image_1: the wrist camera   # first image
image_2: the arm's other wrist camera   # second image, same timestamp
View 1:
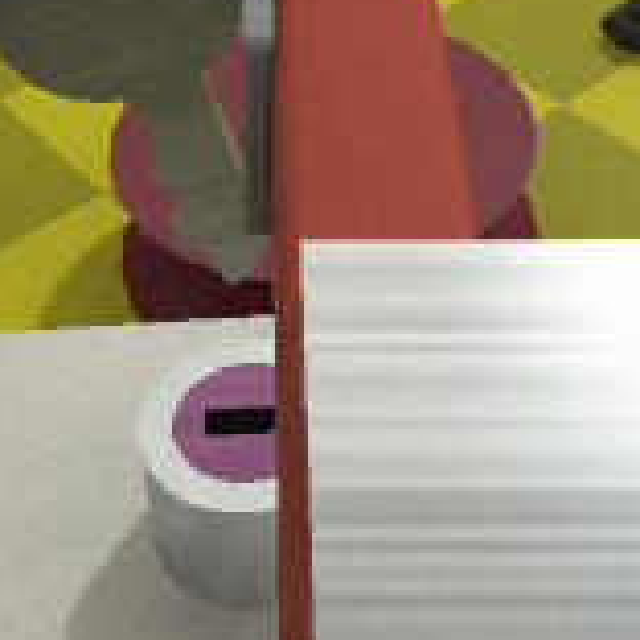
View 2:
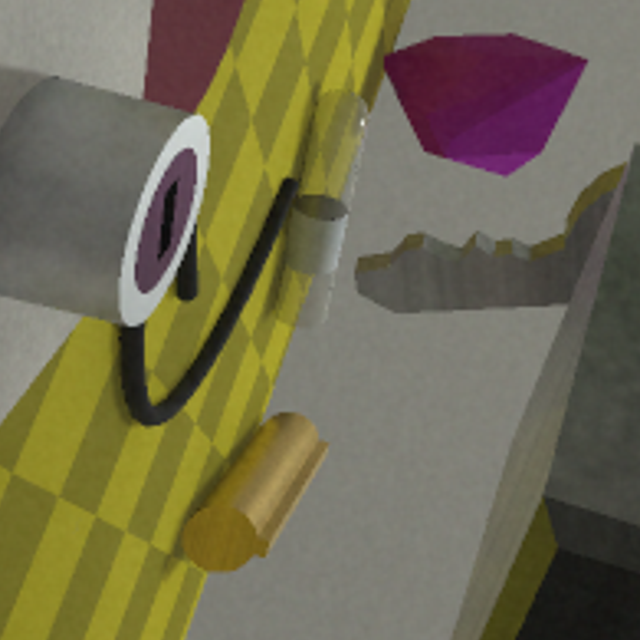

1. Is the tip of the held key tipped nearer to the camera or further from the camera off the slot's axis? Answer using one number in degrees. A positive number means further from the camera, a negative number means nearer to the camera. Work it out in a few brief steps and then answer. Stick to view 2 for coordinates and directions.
If it were straight, the held key would be seen about 83° from end-on
It's seen about 80° from end-on
Its rear end leans 83 - 80 = 3° nearer to the camera, so its tip points further from the camera
Answer: 3
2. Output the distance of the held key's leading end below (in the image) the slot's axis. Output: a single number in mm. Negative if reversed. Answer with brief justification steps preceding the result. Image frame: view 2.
Tip at (357, 274), slot at (167, 220)
Gap along the axis ≈ 16.5 mm
Pushed straight in, it lands at (166, 226)
Its miss has a component of 6.6 px toward the bottom of the picture
Scale that way ≈ 11.69 px/mm
Offset = 6.6 / 11.69 = 0.6 mm
Answer: 0.6
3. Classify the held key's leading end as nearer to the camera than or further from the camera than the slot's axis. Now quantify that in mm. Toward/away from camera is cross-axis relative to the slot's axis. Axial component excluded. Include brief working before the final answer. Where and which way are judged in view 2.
View 2: tip at (357, 274), slot at (167, 220)
View 1: tip at (240, 270), slot at (248, 420)
Let g be the gap along the axis, d the offset away from view 2's camera, and s the offset downward in view 2
s ≈ 0.6 mm
In view 2 it looks 16.1 mm out along the axis: 0.97 g + 0.25 d = 16.1
In view 1 it looks 0.7 mm across the axis (right is positive): 0.67 d + 0.74 s = 0.7
Solving: g = 16.5 mm, d = 0.4 mm
Answer: 0.4 mm further
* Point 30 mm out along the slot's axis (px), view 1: (217, 135)
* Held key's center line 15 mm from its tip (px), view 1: (172, 115)
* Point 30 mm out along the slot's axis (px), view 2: (508, 306)
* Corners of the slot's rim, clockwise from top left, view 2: (178, 176), (169, 245), (156, 263), (164, 193)
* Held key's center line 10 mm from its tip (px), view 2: (472, 269)
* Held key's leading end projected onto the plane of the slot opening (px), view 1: (256, 420)
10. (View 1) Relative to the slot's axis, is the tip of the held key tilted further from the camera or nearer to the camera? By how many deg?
9° nearer
